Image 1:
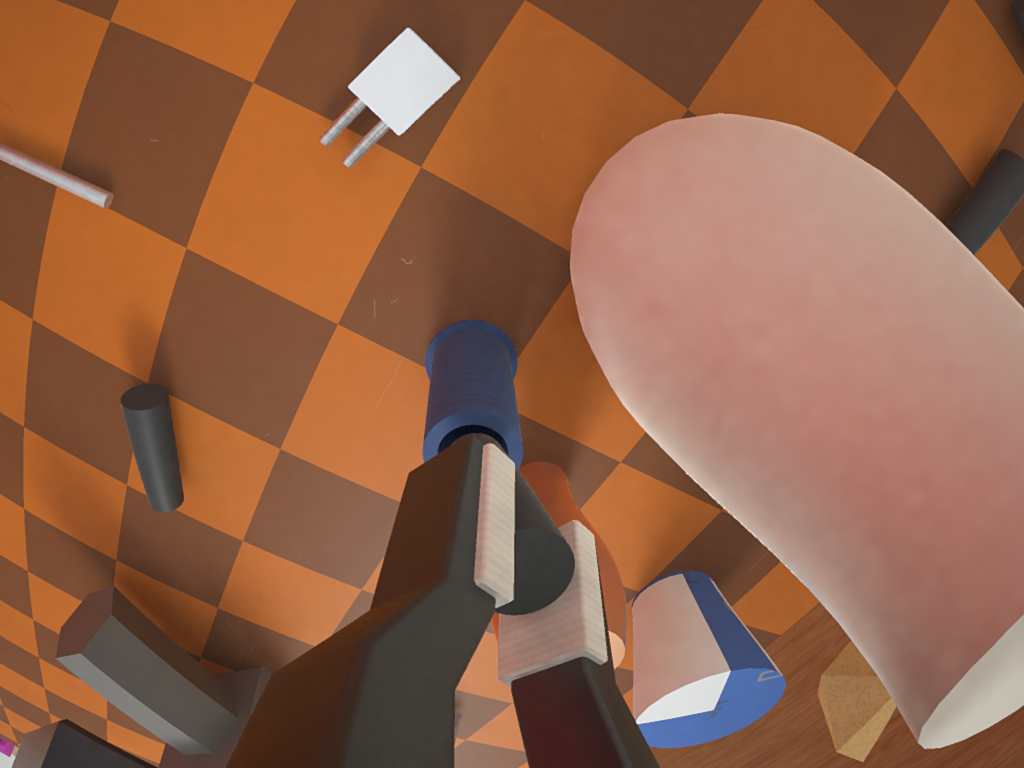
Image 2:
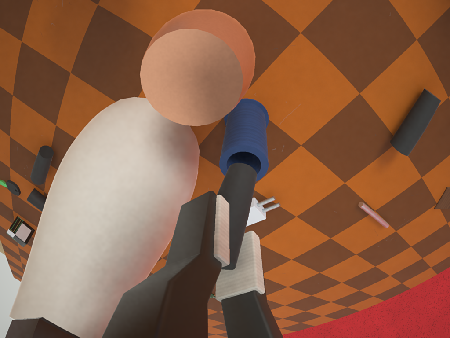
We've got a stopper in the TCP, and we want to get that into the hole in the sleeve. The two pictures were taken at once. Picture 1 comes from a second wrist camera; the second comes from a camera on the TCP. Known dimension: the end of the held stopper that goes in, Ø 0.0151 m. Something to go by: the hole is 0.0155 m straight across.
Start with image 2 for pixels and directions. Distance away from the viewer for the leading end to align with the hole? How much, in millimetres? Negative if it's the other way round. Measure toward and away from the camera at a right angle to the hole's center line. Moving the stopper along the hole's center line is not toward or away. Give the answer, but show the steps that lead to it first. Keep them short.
Image 2: leading end at (242, 172), hole at (243, 165)
Image 1: leading end at (474, 461), hole at (472, 454)
Let g be the gap along the axis, d the offset away from image 2's camera, and s the offset to the right in image 2
s ≈ -0.4 mm
In image 2 it looks 3.2 mm out along the axis: 0.63 g + 0.78 d = 3.2
In image 1 it looks 1.6 mm out along the axis: 0.59 g - 0.8 d + 0.09 s = 1.6
Solving: g = 4.0 mm, d = 0.9 mm
=> -0.9

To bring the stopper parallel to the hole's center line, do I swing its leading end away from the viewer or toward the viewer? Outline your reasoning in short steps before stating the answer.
Leading end at (242, 172)
20 mm back along its center line: (230, 211)
If it were straight, that would be at (240, 207)
The difference has a component of 6.6 px away from the viewer
At about 1.7 px/mm, that's 6.6 / 1.7 = 3.9 mm
Its back end leans asin(3.9 / 20) = 11° that way, so its leading end points toward the viewer
=> Away

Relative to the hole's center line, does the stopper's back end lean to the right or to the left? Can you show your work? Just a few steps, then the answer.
Leading end at (242, 172)
20 mm back along its center line: (230, 211)
If it were straight, that would be at (240, 207)
The difference has a component of 9.8 px to the left
At about 2.59 px/mm, that's 9.8 / 2.59 = 3.8 mm
Its back end leans asin(3.8 / 20) = 11° that way, so its leading end points to the right
=> Left

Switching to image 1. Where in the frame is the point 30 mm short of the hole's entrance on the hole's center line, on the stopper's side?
(475, 554)

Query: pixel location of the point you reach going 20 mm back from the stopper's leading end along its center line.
(493, 506)

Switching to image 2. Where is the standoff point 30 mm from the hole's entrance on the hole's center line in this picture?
(240, 218)

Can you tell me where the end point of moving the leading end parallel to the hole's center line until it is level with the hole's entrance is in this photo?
(242, 167)

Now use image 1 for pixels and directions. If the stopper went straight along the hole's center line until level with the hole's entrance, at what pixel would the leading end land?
(474, 450)
